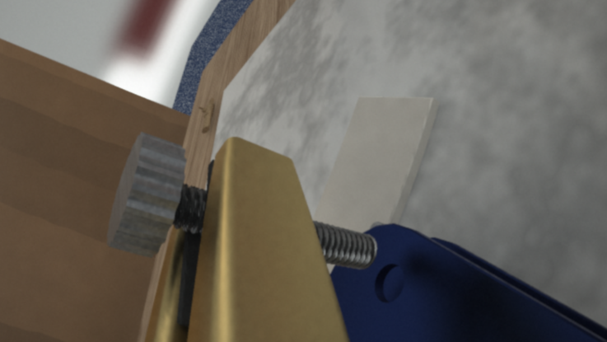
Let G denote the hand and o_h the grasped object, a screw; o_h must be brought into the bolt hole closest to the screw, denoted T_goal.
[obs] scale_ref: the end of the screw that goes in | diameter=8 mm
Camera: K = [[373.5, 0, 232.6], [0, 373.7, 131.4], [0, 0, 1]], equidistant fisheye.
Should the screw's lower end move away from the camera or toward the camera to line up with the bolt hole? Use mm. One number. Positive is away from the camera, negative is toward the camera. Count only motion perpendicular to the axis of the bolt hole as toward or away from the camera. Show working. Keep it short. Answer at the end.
Tip at [365, 252], bolt hole at [389, 283]
Gap along the axis ≈ 8.7 mm
Pushed straight in, it lands at [390, 258]
Its miss has a component of 4.5 px away from the camera
Scale that way ≈ 3.09 px/mm
Offset = 4.5 / 3.09 = 1.5 mm
Final answer: -1.5

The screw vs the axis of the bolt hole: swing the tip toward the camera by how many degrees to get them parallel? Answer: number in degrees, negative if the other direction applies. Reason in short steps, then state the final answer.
If it were straight, the screw would be seen about 47° from end-on
It's seen about 46° from end-on
Its rear end leans 47 - 46 = 1° toward the camera, so its tip points away from the camera
Final answer: 1

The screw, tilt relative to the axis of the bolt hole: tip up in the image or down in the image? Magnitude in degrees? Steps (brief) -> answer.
Tip at [365, 252]
50 mm back along its center line: [137, 193]
If it were straight, that would be at [140, 181]
The difference has a component of 12.2 px down in the image
At about 6.09 px/mm, that's 12.2 / 6.09 = 2.0 mm
Its rear end leans asin(2.0 / 50) = 2° that way, so its tip points up in the image
Final answer: Up, 2°

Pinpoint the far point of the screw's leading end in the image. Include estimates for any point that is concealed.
[354, 249]

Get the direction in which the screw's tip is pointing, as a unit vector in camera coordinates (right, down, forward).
[0.88, 0.33, 0.33]

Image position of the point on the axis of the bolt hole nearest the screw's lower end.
[362, 278]
